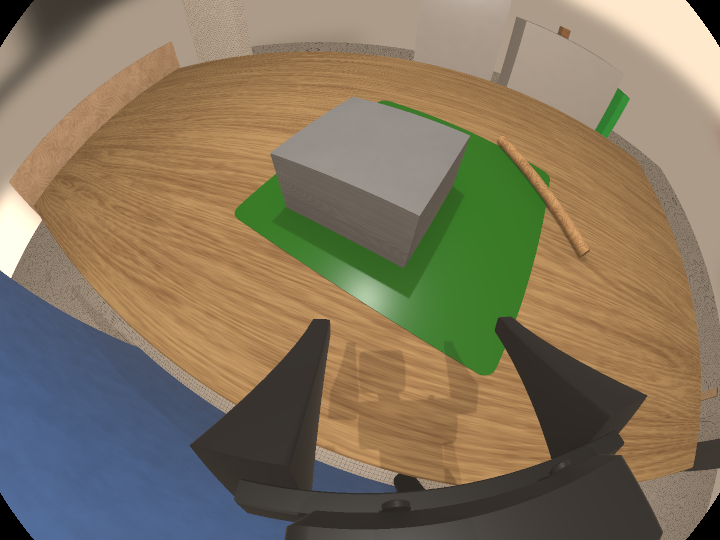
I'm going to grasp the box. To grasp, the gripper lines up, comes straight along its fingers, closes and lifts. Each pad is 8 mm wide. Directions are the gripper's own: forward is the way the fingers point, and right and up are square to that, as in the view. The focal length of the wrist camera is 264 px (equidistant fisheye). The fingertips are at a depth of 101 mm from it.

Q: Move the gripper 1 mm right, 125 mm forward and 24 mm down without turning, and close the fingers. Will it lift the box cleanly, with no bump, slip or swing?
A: No
